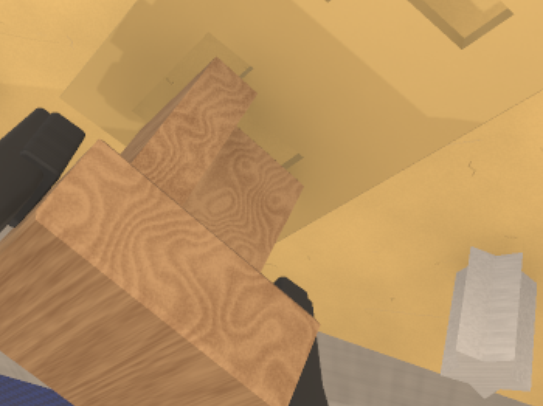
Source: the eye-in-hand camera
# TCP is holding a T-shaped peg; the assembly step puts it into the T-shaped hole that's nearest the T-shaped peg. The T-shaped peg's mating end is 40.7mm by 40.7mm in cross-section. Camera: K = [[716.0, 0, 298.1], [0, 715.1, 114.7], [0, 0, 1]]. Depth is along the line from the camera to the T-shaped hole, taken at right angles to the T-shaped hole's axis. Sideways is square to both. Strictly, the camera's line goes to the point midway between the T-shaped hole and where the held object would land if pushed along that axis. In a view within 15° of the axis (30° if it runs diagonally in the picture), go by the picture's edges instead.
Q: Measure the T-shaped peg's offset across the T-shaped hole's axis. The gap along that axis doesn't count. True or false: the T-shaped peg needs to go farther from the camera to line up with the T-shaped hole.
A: False
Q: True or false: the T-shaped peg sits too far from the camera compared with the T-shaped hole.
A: True
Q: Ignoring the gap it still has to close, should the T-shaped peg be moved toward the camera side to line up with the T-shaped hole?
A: Yes
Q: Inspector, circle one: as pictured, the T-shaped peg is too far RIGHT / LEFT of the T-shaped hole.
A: Right
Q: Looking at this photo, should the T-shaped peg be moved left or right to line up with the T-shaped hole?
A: It should be moved left.
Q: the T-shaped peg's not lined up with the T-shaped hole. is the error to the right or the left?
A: to the right
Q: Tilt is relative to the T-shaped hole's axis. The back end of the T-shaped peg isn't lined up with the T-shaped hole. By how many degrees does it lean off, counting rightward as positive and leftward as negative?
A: -4.9°
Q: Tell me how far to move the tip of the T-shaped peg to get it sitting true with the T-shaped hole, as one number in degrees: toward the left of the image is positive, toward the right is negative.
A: 4.9°
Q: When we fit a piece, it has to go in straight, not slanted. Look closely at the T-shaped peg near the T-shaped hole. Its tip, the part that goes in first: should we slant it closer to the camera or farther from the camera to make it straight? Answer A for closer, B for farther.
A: A
